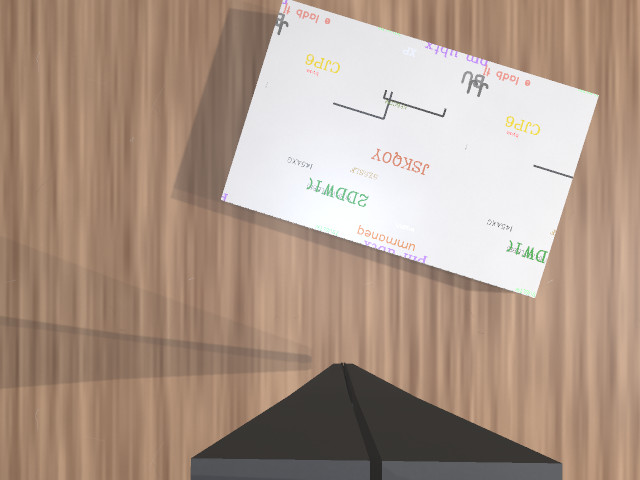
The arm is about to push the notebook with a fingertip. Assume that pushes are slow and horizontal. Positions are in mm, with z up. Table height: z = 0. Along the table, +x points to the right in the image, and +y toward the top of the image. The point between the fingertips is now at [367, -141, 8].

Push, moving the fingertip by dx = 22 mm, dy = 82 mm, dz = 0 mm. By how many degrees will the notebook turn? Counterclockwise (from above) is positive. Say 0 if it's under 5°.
0
